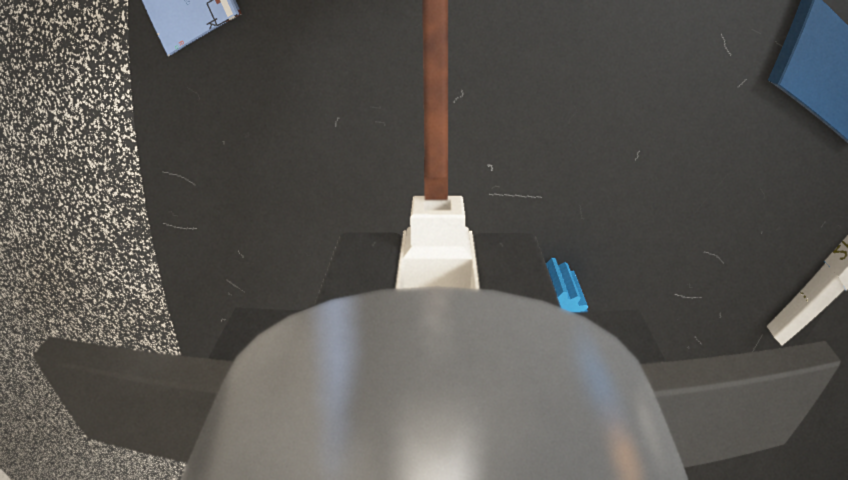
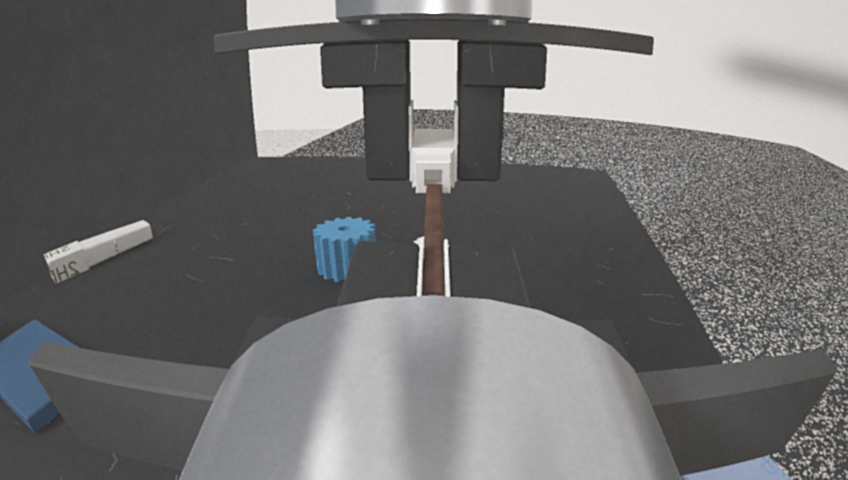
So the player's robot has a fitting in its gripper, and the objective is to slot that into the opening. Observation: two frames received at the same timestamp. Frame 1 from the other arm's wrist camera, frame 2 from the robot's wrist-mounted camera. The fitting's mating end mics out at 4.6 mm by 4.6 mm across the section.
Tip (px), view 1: (436, 196)
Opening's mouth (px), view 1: (437, 204)
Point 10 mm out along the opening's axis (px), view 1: (437, 155)
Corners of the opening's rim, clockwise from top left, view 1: (424, 199), (451, 199), (451, 210), (423, 210)
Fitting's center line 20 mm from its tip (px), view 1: (435, 97)
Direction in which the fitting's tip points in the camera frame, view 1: [0.01, 0.88, 0.47]
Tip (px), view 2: (434, 190)
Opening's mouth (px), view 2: (433, 177)
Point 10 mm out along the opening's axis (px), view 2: (433, 191)
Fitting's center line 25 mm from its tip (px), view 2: (434, 230)
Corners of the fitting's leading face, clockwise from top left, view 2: (426, 183), (442, 183), (442, 198), (426, 197)
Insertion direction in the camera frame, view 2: [0.02, -0.49, 0.87]
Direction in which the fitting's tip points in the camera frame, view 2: [0.02, -0.48, 0.87]
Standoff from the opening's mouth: 0 mm
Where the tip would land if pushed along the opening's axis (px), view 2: (434, 190)
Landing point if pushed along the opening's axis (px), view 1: (436, 196)
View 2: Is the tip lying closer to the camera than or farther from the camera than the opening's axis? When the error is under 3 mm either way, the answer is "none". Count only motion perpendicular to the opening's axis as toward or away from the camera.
Farther
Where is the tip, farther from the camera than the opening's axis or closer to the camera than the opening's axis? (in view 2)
Farther
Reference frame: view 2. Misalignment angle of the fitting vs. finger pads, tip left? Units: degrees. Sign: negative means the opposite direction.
0
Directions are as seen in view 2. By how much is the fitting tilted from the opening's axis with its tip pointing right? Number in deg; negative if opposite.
0
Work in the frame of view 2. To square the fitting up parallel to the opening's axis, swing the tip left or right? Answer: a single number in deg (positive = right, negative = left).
0
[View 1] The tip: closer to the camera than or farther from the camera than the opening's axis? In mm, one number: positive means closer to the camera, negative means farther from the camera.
-4
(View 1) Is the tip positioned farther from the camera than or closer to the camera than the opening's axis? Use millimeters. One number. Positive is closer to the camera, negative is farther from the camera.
-4
